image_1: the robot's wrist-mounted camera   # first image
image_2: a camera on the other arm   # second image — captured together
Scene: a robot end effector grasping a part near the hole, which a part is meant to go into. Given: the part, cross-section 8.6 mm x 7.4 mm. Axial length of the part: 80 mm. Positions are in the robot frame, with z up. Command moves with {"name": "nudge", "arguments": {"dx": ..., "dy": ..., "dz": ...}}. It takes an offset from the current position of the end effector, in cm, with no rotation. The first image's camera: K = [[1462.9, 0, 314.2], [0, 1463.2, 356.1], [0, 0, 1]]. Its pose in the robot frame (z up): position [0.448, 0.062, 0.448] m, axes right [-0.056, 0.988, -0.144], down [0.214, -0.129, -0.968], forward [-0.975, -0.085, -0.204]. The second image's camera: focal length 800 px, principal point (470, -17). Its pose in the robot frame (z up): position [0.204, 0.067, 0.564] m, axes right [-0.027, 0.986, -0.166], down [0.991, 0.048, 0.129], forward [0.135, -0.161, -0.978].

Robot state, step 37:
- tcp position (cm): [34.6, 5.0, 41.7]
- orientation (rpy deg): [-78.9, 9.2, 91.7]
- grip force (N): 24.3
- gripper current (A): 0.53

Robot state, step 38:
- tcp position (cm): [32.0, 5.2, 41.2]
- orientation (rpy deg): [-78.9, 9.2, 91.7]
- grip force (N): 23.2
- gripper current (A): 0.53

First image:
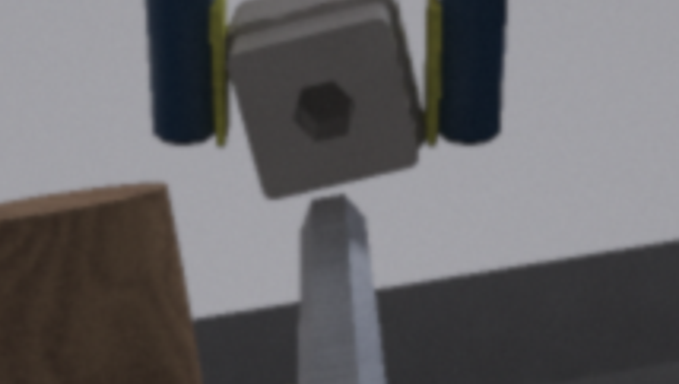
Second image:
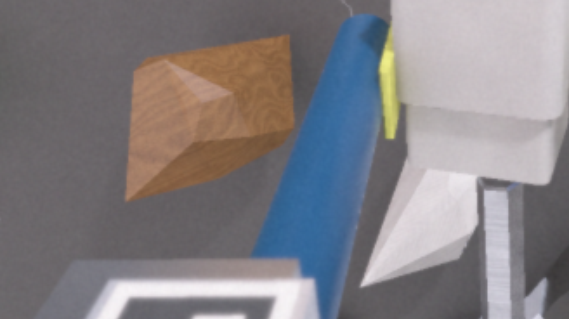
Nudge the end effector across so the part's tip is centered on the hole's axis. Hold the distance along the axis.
{"name": "nudge", "arguments": {"dx": 0.2, "dy": 0.0, "dz": 1.1}}
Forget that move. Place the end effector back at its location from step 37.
{"name": "nudge", "arguments": {"dx": 2.6, "dy": -0.2, "dz": 0.5}}
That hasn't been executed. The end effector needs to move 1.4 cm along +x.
{"name": "nudge", "arguments": {"dx": 1.4, "dy": 0.0, "dz": 0.0}}
